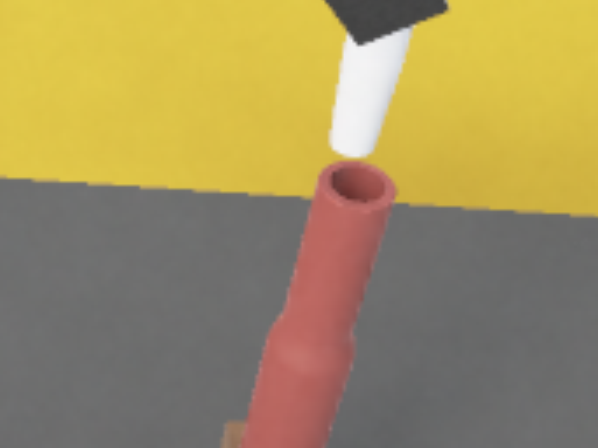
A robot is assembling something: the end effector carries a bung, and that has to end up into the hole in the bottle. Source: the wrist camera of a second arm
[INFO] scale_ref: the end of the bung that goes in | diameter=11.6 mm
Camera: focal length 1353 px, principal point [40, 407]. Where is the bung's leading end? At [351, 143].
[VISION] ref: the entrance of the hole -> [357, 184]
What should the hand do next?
Move the bung 3 mm to the right. Then slide it straight in.
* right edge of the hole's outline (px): [385, 190]
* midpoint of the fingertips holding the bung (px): [399, 1]
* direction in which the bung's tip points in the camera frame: [-0.04, 0.69, 0.72]
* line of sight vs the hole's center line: 53.0 deg
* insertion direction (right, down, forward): [-0.05, 0.66, 0.75]
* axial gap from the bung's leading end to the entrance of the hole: 10 mm
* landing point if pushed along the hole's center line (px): [341, 181]
